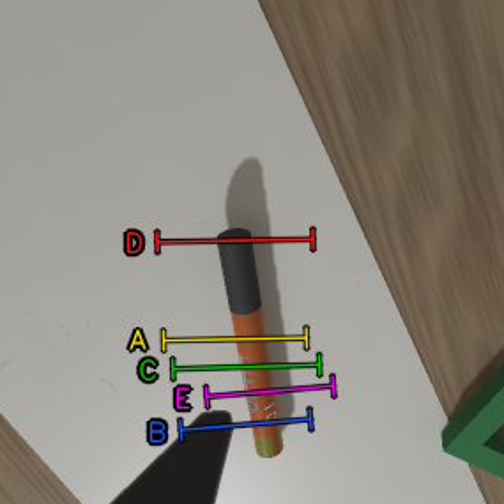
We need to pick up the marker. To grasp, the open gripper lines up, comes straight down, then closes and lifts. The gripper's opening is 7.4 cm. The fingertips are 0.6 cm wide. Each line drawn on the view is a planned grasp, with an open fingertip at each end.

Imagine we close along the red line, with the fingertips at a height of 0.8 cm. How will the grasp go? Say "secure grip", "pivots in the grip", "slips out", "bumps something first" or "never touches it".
secure grip
